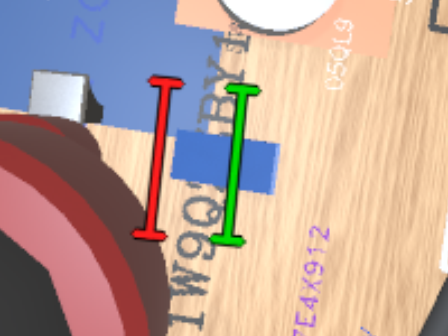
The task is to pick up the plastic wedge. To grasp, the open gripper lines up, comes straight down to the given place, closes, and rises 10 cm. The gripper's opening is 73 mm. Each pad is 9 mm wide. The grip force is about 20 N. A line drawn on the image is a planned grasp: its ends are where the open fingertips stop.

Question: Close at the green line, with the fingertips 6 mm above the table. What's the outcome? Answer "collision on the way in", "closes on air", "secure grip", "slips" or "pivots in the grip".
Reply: secure grip
